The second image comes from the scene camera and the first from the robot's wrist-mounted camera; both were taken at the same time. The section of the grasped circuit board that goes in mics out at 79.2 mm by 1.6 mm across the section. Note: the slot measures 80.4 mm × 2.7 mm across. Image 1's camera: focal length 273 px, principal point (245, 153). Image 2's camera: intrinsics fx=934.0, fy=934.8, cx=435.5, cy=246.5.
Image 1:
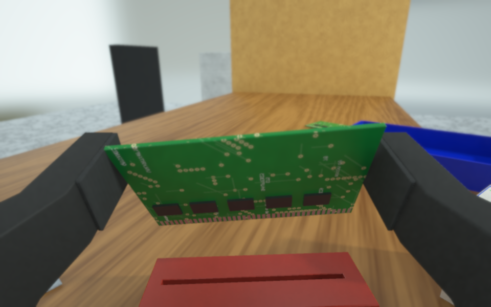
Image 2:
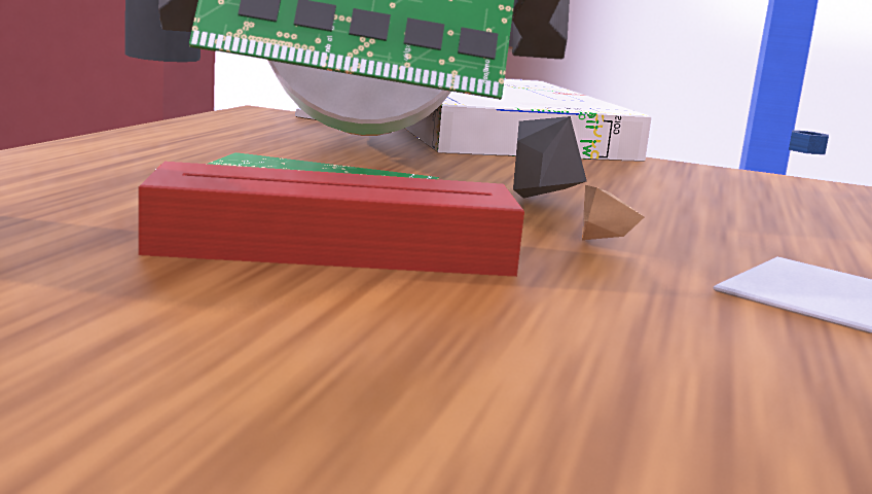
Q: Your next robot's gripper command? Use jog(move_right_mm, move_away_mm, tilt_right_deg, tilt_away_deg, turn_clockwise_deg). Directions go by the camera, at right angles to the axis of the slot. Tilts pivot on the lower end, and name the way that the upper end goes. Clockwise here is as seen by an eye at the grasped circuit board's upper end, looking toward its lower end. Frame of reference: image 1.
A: jog(0.2, -2.5, 4, 31, -2)
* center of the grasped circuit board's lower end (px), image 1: (253, 217)
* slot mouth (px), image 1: (253, 278)
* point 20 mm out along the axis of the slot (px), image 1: (253, 240)
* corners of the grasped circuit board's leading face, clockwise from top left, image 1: (164, 222), (345, 209), (346, 213), (163, 225)
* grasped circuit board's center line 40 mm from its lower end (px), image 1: (243, 155)
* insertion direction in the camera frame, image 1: [0.01, 0.95, 0.32]
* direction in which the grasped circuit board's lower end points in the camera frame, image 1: [0.09, 0.65, 0.76]
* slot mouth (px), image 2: (340, 184)
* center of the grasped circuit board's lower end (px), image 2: (347, 72)
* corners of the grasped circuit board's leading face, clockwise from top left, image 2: (195, 45), (495, 96), (494, 99), (196, 48)
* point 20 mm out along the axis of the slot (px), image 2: (344, 108)
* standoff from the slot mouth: 29.2 mm
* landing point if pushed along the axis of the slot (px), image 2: (340, 186)
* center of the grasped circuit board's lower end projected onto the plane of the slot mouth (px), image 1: (253, 274)
